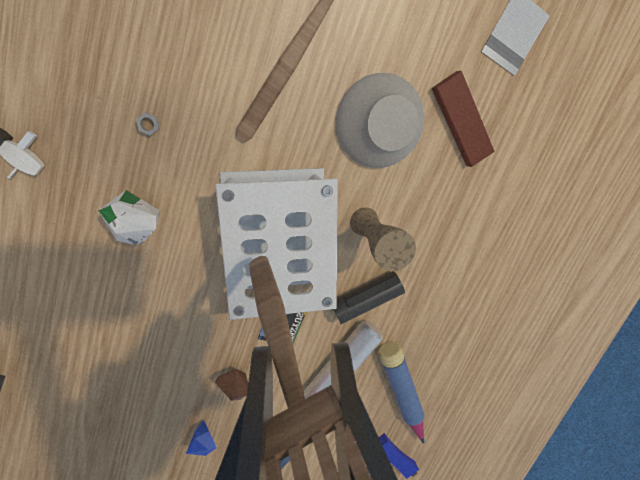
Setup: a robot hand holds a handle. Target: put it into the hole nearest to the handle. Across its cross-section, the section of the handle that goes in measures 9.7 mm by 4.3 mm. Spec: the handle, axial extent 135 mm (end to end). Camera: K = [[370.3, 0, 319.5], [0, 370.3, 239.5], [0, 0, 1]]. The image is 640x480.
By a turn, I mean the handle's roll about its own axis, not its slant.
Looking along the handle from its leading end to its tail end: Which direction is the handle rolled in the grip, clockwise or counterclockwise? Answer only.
clockwise

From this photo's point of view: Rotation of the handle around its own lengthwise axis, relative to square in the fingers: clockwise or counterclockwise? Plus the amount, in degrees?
22.8 deg counterclockwise

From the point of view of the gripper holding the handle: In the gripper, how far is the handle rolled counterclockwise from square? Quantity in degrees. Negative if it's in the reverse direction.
22.8

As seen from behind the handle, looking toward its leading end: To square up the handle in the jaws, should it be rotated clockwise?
yes
